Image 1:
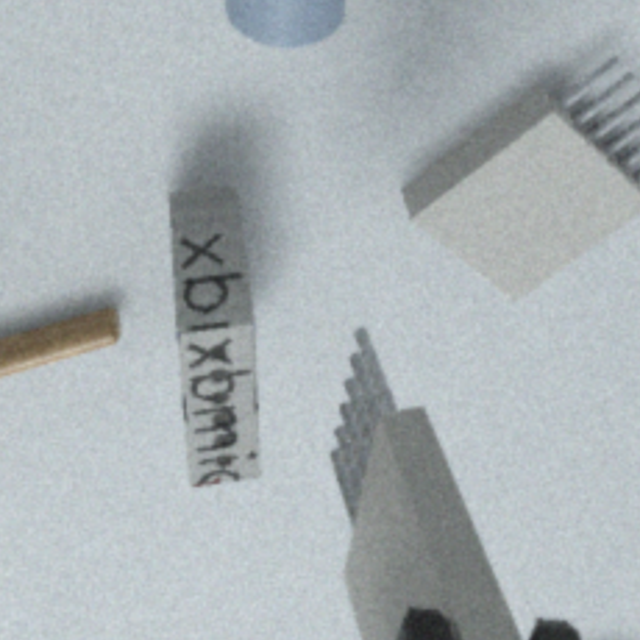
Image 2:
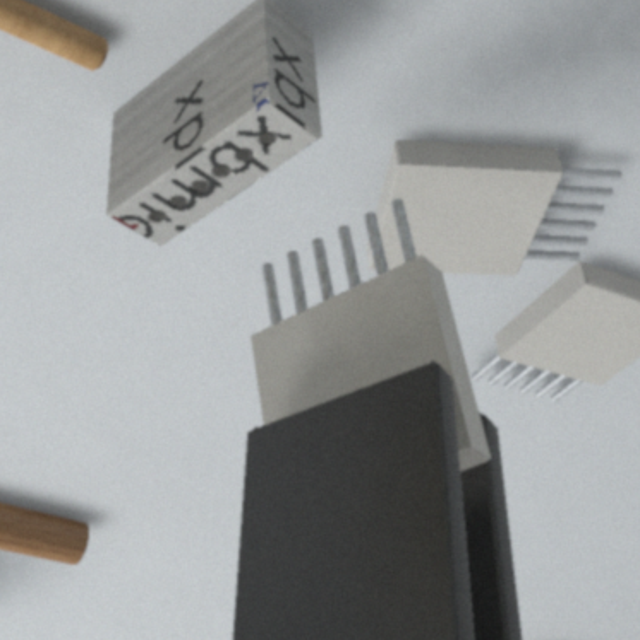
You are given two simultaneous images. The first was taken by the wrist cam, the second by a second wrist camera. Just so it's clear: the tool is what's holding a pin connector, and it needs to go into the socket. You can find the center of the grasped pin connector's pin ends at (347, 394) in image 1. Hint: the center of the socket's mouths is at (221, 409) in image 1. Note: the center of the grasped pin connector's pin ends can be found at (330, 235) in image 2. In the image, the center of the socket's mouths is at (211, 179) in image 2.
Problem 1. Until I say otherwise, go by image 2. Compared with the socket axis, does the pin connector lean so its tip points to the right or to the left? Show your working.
Tip at (330, 235)
10 mm back along its center line: (345, 309)
If it were straight, that would be at (337, 305)
The difference has a component of 8.5 px to the right
At about 9.24 px/mm, that's 8.5 / 9.24 = 0.9 mm
Its tail end leans asin(0.9 / 10) = 5° that way, so its tip points to the left
So: Left
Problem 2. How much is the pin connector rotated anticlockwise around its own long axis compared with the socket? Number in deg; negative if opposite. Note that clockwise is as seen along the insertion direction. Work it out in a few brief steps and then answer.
Across its tip, its midline runs from (264, 267) to (400, 200)
Matched to the socket, that would run from (271, 272) to (393, 195)
So it's rolled about 9° clockwise
So: -9
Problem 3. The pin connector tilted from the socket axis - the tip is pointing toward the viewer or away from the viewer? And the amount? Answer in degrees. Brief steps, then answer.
If it were straight, the pin connector would be seen about 50° from end-on
It's seen about 56° from end-on
Its tail end leans 56 - 50 = 6° away from the viewer, so its tip points toward the viewer
So: 6 degrees toward
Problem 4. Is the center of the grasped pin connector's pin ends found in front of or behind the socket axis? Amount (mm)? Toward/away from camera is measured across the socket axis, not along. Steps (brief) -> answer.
Image 2: tip at (330, 235), socket at (211, 179)
Image 1: tip at (347, 394), socket at (221, 409)
Let g be the gap along the axis, d the offset away from image 2's camera, and s the offset to the right in image 2
s ≈ 13.0 mm
In image 2 it looks 6.2 mm out along the axis: 0.73 g + 0.68 d - 0.05 s = 6.2
In image 1 it looks 13.1 mm across the axis (right is positive): 0.73 d + 0.68 s = 13.1
Solving: g = 3.9 mm, d = 5.8 mm
So: 5.8 mm behind
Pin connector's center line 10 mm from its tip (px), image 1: (384, 501)
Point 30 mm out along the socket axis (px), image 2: (213, 413)
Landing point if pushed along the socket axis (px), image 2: (328, 209)
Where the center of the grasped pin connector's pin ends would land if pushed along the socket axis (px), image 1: (339, 356)
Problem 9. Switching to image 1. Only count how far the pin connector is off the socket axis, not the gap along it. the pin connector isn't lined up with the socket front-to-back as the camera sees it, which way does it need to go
back, away from the camera
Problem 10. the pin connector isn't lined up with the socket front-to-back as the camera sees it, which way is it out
forward, toward the camera
